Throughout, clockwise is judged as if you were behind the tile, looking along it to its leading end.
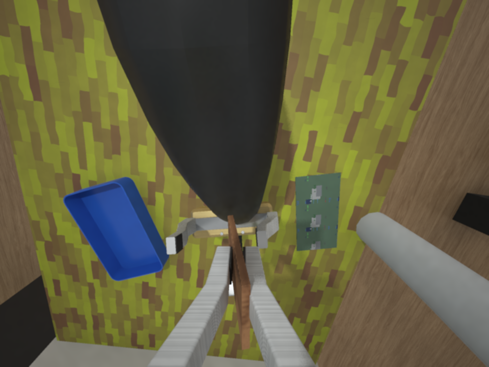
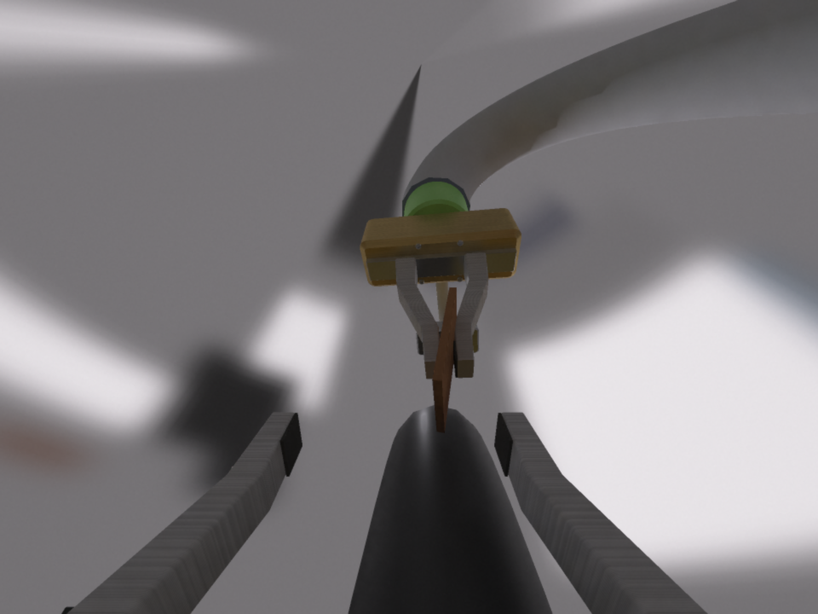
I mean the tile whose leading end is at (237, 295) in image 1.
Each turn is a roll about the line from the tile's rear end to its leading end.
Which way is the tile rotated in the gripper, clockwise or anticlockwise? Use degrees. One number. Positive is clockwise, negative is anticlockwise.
-11

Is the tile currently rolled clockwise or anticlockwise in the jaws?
anticlockwise

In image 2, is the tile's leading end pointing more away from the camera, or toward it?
toward
